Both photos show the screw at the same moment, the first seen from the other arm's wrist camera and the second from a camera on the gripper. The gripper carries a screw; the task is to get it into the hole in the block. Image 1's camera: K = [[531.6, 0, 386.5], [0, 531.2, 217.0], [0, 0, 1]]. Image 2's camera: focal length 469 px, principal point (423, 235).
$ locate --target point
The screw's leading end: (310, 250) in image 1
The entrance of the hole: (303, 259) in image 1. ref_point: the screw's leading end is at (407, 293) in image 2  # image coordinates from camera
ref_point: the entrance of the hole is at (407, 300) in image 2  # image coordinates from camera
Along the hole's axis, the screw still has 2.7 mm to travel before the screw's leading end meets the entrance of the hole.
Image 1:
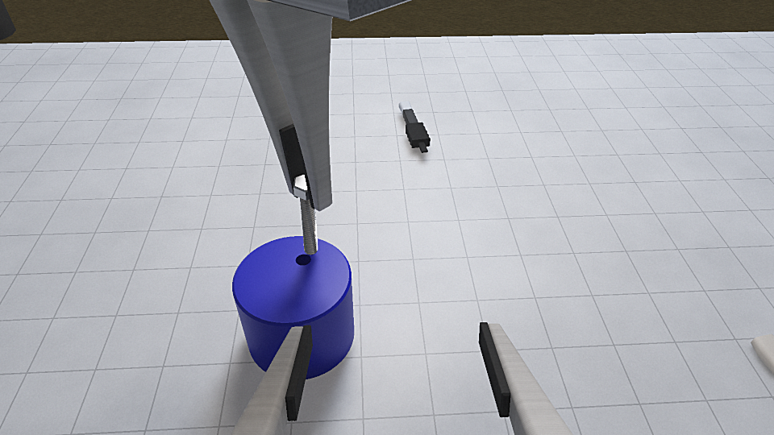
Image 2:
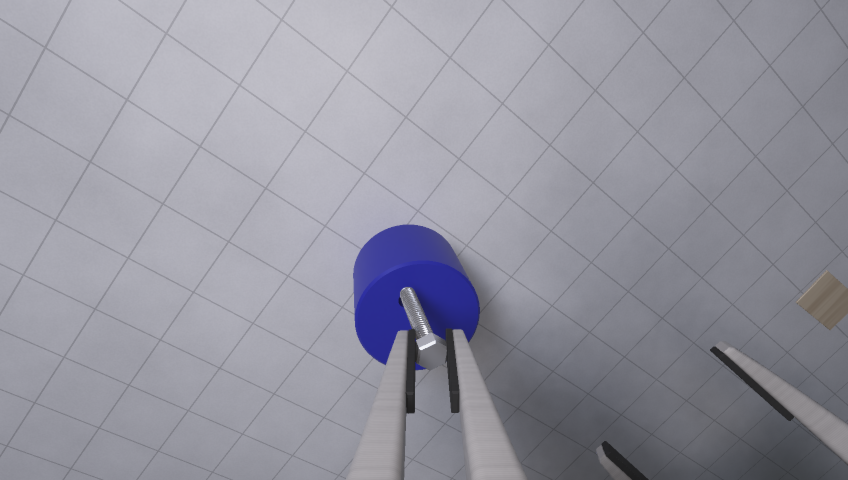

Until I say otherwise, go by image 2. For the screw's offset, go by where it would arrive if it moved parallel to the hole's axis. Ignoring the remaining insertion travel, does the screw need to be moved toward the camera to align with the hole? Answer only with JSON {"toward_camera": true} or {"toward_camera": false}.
{"toward_camera": false}
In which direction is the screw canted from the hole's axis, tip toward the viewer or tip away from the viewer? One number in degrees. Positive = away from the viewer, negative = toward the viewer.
-0.9
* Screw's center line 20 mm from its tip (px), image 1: (308, 218)
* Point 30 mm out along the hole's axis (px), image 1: (296, 208)
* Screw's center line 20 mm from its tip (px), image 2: (418, 321)
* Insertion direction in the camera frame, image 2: [-0.15, -0.36, 0.92]
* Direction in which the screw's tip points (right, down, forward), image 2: [-0.22, -0.36, 0.91]
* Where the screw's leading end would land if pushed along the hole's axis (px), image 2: (406, 289)
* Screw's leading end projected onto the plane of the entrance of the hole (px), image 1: (311, 254)
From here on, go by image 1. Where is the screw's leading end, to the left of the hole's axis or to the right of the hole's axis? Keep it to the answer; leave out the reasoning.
Right
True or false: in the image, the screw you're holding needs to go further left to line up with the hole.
True
